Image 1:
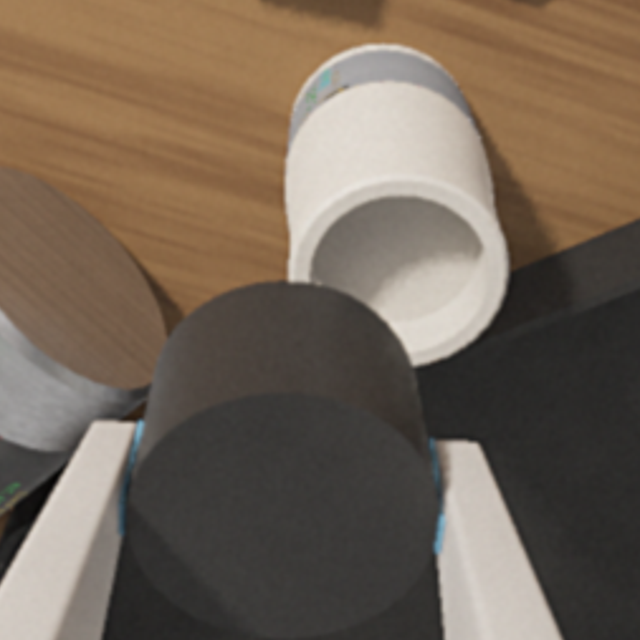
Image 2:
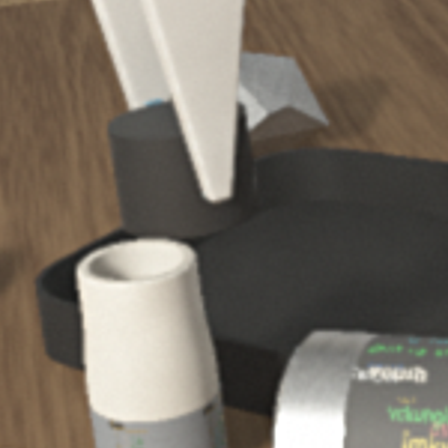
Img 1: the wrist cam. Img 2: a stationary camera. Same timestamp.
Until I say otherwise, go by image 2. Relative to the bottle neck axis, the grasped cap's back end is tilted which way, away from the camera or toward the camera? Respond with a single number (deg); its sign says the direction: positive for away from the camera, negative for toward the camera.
1.6
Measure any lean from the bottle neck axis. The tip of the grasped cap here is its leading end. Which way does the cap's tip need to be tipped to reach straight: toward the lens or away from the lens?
Away from the lens, by 1.6°.
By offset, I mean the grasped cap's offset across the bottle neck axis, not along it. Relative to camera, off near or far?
Near
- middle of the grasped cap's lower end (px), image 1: x=284, y=395
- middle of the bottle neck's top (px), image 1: x=398, y=276
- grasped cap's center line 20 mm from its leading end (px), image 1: x=283, y=474
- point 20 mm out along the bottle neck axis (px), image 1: x=406, y=338
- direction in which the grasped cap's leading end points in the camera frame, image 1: [0.00, -0.44, 0.90]
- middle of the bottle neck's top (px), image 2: x=135, y=261
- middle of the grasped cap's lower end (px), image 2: x=190, y=215
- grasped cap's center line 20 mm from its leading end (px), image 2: x=181, y=151
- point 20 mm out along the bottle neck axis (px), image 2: x=127, y=199
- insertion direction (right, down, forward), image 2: [0.14, 0.97, 0.20]
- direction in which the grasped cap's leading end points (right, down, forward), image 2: [0.15, 0.97, 0.17]
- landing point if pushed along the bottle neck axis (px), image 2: x=197, y=268
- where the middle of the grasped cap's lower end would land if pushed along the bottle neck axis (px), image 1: x=288, y=339
